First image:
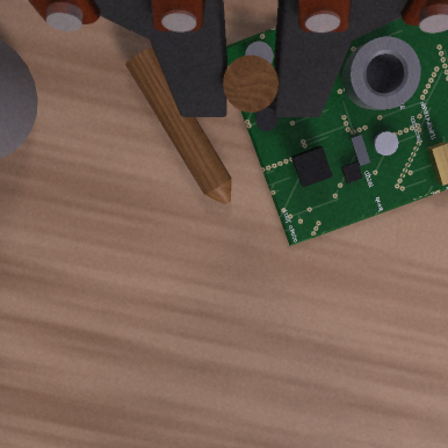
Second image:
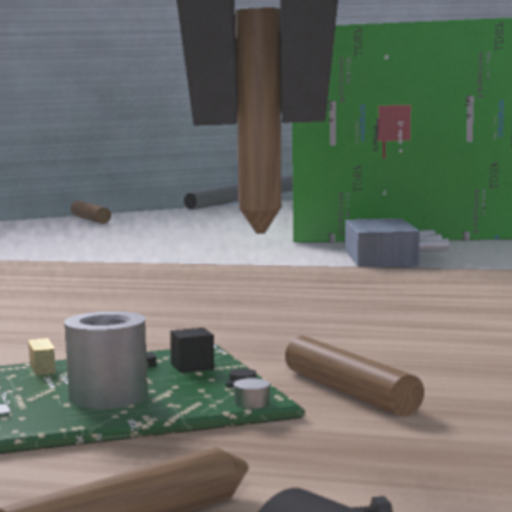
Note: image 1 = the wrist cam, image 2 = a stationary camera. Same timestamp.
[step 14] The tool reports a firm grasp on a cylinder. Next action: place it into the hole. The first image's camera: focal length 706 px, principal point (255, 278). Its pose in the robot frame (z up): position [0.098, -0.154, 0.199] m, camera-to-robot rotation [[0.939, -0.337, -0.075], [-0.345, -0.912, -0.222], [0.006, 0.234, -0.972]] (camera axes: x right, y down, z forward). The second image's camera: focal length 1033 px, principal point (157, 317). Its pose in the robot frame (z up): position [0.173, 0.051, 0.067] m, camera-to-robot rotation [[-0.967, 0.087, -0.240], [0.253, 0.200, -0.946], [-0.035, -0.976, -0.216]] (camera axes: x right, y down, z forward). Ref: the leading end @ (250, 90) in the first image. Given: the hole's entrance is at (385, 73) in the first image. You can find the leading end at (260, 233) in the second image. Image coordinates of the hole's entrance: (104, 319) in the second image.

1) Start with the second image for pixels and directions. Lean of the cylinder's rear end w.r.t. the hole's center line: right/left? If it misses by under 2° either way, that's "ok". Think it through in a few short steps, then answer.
Leading end at (260, 233)
30 mm back along its center line: (258, 86)
If it were straight, that would be at (258, 86)
The difference has a component of 0.0 px right
At about 4.96 px/mm, that's 0.0 / 4.96 = 0.0 mm
Its rear end leans asin(0.0 / 30) = 0° that way
Answer: ok
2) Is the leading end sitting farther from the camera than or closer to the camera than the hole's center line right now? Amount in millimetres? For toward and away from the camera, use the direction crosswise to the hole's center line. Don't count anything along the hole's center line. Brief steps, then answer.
Leading end at (260, 233), hole at (104, 319)
Gap along the axis ≈ 17.0 mm
Pushed straight in, it lands at (261, 313)
Its miss has a component of 1.9 px farther from the camera
Scale that way ≈ 1.02 px/mm
Offset = 1.9 / 1.02 = 1.9 mm
Answer: farther, 1.9 mm
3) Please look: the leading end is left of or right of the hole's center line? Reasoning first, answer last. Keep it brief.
Leading end at (260, 233), hole at (104, 319)
Gap along the axis ≈ 17.0 mm
Pushed straight in, it lands at (261, 313)
Its miss has a component of 156.9 px right
Scale that way ≈ 4.73 px/mm
Offset = 156.9 / 4.73 = 33.2 mm
Answer: right
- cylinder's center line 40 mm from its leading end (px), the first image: (250, 85)
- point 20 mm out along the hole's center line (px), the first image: (402, 68)
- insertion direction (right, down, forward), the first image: [-0.01, -0.23, 0.97]
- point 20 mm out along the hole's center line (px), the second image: (100, 225)
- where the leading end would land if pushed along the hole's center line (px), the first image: (250, 92)
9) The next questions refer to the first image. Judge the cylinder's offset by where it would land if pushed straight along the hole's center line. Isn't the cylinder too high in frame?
No
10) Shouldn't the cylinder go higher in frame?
Yes
